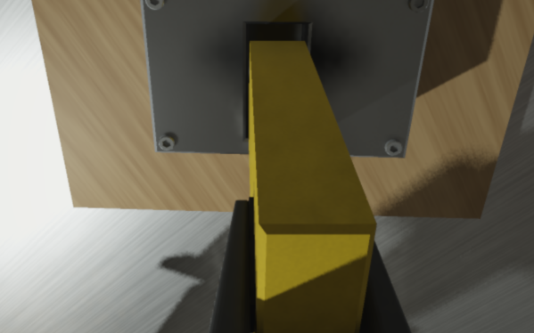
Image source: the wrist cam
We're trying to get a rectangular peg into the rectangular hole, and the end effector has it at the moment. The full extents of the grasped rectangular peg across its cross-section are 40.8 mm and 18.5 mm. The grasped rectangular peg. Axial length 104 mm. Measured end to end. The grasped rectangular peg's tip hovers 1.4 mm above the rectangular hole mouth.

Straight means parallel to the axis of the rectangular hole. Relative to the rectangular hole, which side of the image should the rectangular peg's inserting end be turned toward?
Right
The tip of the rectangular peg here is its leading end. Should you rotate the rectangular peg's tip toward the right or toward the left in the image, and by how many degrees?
Toward the right, 3°
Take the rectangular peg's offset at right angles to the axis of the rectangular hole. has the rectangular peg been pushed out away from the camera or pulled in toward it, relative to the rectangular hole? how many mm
pushed out away from the camera, 3.4 mm
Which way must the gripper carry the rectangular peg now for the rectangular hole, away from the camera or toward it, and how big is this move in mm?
Toward the camera, 3.4 mm.
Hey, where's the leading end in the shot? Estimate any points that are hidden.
[275, 96]
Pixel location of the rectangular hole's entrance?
[275, 85]
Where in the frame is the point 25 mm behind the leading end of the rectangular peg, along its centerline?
[279, 126]
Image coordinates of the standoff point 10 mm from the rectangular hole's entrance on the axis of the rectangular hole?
[275, 96]
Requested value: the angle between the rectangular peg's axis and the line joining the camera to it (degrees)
22
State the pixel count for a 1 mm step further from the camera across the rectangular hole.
2.6
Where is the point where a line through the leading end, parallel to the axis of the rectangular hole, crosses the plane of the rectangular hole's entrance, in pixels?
[274, 94]
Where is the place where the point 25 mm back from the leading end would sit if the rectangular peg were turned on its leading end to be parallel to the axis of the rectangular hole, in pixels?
[275, 126]
